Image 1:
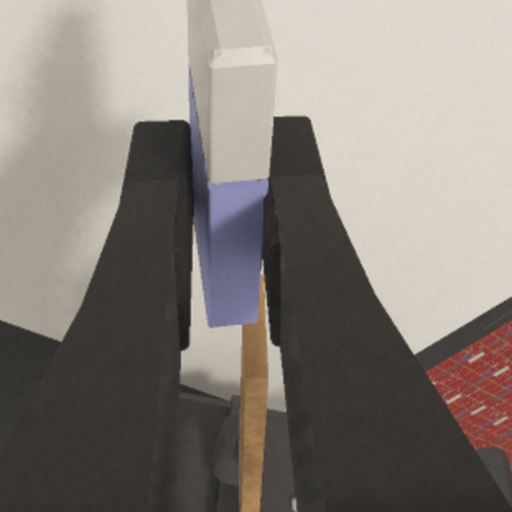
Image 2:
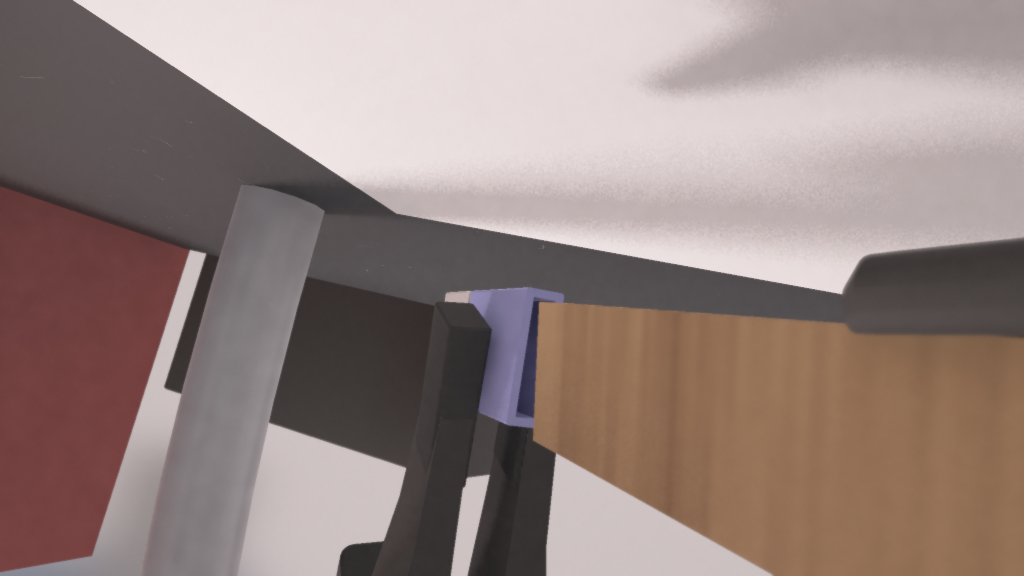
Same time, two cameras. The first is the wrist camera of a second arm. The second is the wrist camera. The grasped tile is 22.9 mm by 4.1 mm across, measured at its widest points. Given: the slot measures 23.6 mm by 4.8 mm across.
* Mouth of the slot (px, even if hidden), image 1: x=222, y=258
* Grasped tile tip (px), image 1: x=255, y=323
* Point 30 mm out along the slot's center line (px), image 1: x=220, y=347
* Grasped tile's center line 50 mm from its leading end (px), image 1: x=249, y=446
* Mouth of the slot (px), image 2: x=535, y=358
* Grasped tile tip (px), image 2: x=547, y=370
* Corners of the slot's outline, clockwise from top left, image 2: x=533, y=296, x=555, y=300, x=537, y=419, x=515, y=417
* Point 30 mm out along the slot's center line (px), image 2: x=612, y=371
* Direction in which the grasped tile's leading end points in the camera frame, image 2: [-0.34, -0.01, 0.94]
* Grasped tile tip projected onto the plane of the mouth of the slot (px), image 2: x=504, y=362
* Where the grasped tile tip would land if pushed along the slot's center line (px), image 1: x=260, y=262
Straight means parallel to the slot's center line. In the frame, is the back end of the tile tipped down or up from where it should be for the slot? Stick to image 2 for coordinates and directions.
down
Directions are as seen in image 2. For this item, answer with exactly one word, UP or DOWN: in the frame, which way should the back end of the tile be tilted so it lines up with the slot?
UP
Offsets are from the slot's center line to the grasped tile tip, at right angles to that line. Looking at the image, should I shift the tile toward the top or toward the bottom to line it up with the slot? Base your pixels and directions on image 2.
Shift it toward the top of the image.
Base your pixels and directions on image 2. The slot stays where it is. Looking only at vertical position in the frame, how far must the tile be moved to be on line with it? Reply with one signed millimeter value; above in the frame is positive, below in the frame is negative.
+2 mm
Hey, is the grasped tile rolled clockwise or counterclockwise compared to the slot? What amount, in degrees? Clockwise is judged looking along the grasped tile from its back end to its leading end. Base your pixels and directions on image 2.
Counterclockwise, 8°
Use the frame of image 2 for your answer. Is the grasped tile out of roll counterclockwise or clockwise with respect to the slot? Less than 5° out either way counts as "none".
Counterclockwise
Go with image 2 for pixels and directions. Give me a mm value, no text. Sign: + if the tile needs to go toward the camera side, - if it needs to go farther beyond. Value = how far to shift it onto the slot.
-6
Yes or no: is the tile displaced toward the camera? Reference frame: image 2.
Yes
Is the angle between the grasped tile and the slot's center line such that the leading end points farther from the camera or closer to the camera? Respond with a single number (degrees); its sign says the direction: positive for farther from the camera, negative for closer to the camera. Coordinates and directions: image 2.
1
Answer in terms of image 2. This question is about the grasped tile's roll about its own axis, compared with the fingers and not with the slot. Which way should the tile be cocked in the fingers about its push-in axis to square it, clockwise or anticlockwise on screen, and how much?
anticlockwise, 9°
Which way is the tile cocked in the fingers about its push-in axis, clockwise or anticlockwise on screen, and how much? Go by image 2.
clockwise, 9°
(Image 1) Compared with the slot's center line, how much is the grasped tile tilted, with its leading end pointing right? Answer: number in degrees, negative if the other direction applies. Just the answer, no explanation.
-1
